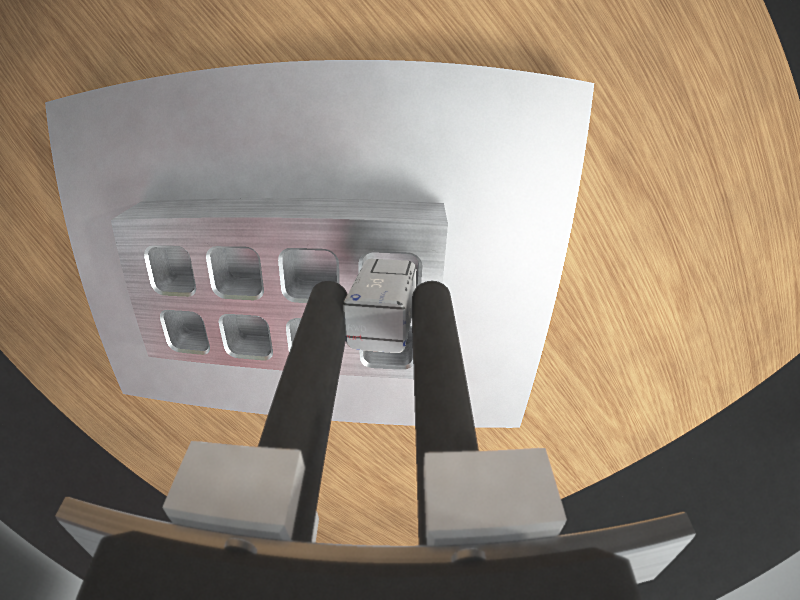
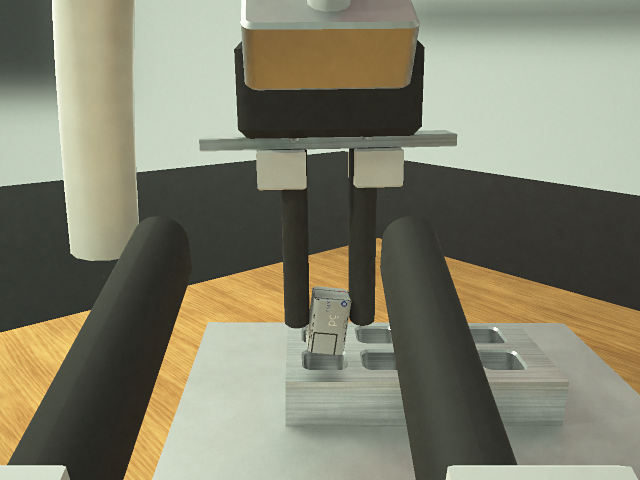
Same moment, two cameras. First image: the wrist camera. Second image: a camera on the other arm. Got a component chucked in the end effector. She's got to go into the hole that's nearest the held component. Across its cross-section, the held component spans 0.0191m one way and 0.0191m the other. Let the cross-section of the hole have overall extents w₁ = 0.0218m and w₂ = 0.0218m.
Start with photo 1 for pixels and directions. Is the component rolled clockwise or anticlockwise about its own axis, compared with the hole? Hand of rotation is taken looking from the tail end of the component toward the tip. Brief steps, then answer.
Across its tip, its midline runs from (366, 281) to (414, 284)
Matched to the hole, that would run from (366, 280) to (414, 285)
So it's rolled about 2° anticlockwise
Answer: Anticlockwise

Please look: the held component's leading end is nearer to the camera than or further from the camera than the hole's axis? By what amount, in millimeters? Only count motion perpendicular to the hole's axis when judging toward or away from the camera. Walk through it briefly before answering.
Photo 1: tip at (390, 282), hole at (389, 280)
Photo 2: tip at (324, 346), hole at (324, 359)
Let g be the gap along the axis, d the offset away from photo 1's camera, and s the offset to the right in photo 1
s ≈ 0.2 mm
In photo 1 it looks 0.9 mm out along the axis: 0.46 g + 0.89 d = 0.9
In photo 2 it looks 6.8 mm out along the axis: 0.89 g + 0.45 d + 0.01 s = 6.8
Solving: g = 9.6 mm, d = -4.0 mm
Answer: 4.0 mm nearer

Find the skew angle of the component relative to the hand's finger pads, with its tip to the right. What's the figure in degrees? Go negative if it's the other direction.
+8

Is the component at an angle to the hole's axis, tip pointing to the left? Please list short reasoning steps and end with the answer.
Tip at (390, 282)
20 mm back along its center line: (379, 311)
If it were straight, that would be at (386, 311)
The difference has a component of 6.8 px to the left
At about 3.1 px/mm, that's 6.8 / 3.1 = 2.2 mm
Its tail end leans asin(2.2 / 20) = 6° that way, so its tip points to the right
Answer: No

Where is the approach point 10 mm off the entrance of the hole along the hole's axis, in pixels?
(388, 292)

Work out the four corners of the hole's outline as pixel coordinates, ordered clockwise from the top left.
(361, 253), (419, 256), (416, 305), (362, 303)

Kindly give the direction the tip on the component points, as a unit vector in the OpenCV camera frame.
[0.14, -0.49, 0.86]

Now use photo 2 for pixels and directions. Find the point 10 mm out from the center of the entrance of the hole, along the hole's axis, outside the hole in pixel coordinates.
(324, 342)

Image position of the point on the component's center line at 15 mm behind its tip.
(327, 320)

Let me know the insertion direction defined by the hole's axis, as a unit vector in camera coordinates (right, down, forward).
[-0.02, 0.96, 0.28]

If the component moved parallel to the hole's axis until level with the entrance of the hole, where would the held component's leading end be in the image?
(323, 362)

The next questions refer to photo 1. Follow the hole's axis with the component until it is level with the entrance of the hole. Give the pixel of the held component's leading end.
(391, 271)
